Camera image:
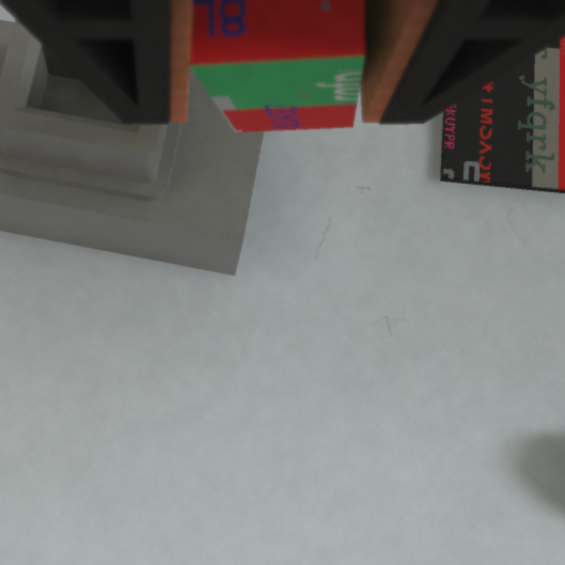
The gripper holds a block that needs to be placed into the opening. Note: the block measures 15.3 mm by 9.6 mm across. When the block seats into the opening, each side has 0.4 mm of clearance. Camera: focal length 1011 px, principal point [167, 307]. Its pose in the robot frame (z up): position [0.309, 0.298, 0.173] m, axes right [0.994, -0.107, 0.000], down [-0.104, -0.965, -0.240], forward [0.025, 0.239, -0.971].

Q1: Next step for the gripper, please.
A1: Swing the block's back end 9 degrees right and 16 degrees away from the camera, pivoting on its bottom. Roll it 11 degrees clockwise, as seen from its back end. Move the block 0.029 m left and 0.009 m away from the camera. Then push it straight in.
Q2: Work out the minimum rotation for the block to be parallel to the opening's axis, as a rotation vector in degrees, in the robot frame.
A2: [-15, 11, 0]
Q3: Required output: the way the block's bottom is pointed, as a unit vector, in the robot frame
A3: [0.19, 0.25, -0.95]
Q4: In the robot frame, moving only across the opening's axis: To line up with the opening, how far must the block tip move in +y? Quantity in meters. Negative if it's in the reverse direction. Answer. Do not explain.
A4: 0.013
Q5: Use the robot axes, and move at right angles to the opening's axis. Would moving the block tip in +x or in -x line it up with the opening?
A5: -x
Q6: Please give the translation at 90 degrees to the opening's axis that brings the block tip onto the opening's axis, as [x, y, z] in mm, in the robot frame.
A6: [-27.5, 12.8, 0.0]
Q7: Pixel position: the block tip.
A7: [293, 93]
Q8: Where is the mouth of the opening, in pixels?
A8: [84, 80]
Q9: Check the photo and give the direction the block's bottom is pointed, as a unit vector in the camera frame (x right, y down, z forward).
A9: [0.16, -0.04, 0.99]
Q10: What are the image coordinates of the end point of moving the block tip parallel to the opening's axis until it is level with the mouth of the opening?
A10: [279, 142]
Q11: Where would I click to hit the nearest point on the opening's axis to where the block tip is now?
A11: [75, 25]
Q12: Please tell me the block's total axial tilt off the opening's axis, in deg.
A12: 18 degrees
